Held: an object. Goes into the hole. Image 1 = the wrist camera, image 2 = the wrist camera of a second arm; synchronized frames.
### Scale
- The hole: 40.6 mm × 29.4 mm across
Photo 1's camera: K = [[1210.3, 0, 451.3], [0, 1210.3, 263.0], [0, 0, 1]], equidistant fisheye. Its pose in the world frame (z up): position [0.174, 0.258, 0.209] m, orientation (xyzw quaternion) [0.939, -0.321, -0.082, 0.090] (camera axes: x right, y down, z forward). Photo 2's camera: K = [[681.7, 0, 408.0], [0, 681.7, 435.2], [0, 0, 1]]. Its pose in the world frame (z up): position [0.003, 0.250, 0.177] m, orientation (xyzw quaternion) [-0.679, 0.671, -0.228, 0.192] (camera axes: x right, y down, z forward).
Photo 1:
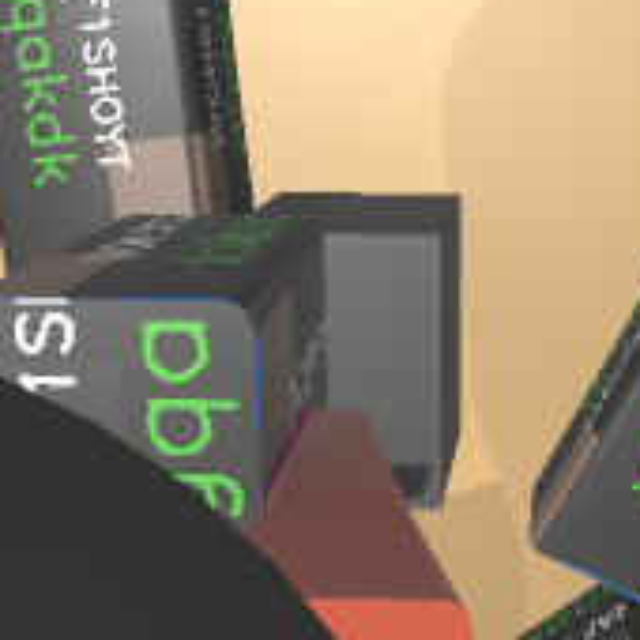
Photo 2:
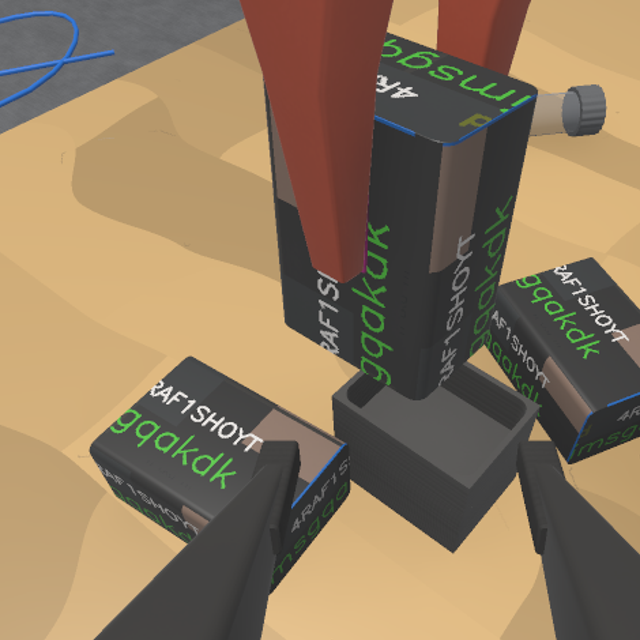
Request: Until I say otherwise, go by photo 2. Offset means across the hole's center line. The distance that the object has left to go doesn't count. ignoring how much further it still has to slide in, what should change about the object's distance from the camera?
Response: make it farther
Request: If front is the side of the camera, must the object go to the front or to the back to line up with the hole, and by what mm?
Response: To the back, 2.4 mm.
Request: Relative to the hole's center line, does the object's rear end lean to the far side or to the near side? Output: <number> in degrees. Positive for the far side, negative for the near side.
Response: 6.3
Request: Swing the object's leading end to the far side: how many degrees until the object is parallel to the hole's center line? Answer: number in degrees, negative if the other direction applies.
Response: 6.3
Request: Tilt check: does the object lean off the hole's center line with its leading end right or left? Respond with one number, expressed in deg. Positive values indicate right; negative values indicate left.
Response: -0.5
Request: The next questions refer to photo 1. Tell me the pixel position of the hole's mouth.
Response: (333, 375)
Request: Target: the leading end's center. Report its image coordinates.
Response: (219, 364)
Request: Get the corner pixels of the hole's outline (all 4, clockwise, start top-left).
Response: (234, 243), (428, 246), (430, 500), (247, 491)
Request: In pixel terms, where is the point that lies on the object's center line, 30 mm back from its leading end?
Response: (168, 434)
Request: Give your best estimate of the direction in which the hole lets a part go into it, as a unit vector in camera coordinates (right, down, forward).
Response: [0.10, -0.22, 0.97]
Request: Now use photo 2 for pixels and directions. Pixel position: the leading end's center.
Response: (386, 329)
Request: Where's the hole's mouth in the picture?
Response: (436, 400)
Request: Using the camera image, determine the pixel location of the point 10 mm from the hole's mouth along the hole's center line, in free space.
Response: (440, 376)
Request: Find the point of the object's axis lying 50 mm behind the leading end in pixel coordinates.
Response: (398, 103)
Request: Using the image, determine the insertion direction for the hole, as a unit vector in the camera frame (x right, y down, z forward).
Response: [-0.05, 0.57, 0.82]
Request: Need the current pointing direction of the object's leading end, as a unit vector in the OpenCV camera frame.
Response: [-0.07, 0.65, 0.75]
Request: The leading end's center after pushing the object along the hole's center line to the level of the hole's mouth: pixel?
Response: (383, 403)
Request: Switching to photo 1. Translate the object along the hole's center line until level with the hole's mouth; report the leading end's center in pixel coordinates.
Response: (270, 310)
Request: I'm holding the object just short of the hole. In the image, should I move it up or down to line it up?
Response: down
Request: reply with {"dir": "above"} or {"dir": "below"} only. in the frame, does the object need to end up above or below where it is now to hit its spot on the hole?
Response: {"dir": "below"}
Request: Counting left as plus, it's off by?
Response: 9.6 mm
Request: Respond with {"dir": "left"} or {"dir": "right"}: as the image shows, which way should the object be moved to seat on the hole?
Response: {"dir": "right"}
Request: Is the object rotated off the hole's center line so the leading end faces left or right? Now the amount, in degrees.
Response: Left, 5.5°
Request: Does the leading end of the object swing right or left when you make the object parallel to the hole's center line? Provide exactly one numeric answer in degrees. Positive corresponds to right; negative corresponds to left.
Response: 5.5
